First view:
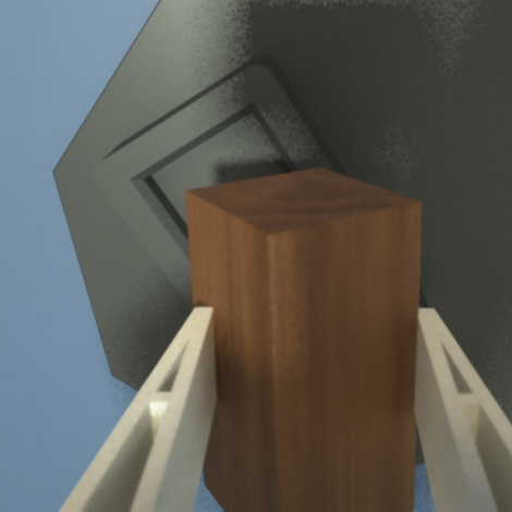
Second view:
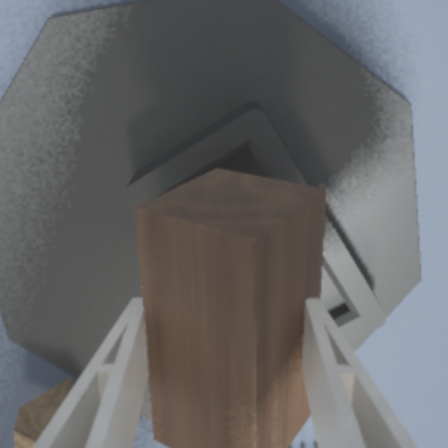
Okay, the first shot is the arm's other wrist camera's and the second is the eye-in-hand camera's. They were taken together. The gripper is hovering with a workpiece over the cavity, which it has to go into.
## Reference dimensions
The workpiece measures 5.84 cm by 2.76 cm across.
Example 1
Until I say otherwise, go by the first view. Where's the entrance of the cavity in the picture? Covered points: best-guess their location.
[270, 257]
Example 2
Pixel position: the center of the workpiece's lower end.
[260, 325]
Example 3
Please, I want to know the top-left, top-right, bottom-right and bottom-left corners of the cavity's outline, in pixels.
[141, 182], [251, 114], [392, 328], [288, 383]
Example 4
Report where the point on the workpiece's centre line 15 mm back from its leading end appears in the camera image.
[302, 357]
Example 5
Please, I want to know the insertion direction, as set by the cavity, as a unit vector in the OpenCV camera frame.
[0.02, -0.31, 0.95]
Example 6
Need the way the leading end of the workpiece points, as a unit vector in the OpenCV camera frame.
[-0.54, -0.21, 0.82]
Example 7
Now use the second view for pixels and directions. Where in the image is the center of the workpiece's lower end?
[268, 291]
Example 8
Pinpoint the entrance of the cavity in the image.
[259, 259]
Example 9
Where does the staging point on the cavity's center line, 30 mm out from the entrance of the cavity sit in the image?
[267, 313]
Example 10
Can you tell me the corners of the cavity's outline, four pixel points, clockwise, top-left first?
[160, 201], [248, 148], [352, 314], [269, 357]
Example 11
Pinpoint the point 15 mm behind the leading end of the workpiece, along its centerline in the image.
[234, 321]
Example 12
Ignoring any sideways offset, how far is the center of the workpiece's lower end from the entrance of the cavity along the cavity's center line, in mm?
25 mm
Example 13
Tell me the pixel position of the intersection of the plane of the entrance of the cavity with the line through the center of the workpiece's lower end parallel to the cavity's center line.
[261, 249]
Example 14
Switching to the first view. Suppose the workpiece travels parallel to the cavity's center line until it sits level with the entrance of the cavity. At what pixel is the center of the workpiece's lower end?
[269, 269]
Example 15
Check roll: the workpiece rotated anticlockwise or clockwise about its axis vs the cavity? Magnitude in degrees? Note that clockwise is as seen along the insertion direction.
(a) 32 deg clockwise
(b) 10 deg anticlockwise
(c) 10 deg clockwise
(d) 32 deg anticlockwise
a
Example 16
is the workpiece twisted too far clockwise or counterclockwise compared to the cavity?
clockwise
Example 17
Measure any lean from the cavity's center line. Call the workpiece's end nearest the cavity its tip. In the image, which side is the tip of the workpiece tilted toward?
Left
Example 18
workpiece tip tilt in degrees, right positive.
-32
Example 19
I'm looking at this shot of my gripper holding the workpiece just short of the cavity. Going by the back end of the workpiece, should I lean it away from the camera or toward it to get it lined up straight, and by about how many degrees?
Away from the camera, 10°
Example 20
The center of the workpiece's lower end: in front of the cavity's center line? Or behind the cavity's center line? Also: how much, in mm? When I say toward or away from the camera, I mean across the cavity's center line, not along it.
3 mm behind
